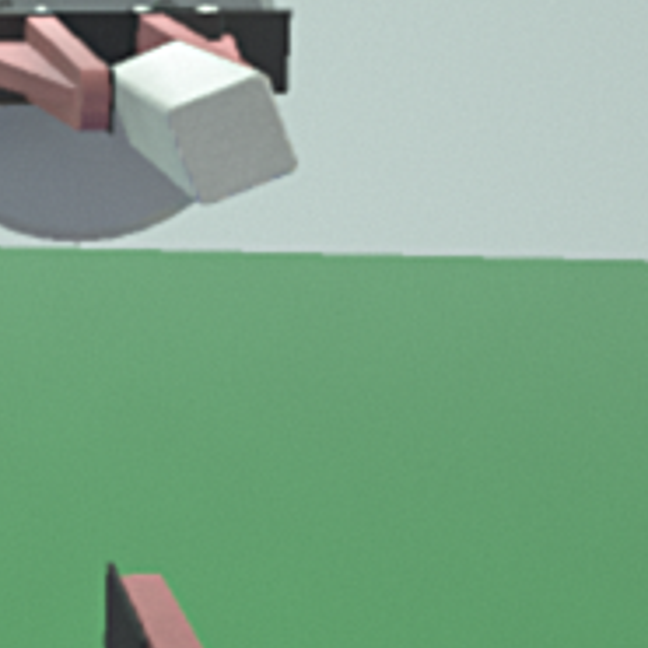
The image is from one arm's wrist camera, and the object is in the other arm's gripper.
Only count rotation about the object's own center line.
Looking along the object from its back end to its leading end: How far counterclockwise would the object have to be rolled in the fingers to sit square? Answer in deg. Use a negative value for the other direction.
+22
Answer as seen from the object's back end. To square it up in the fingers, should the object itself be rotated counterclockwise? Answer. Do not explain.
yes
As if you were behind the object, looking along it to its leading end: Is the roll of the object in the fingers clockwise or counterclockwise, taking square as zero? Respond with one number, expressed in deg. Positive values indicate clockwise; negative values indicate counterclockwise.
+22
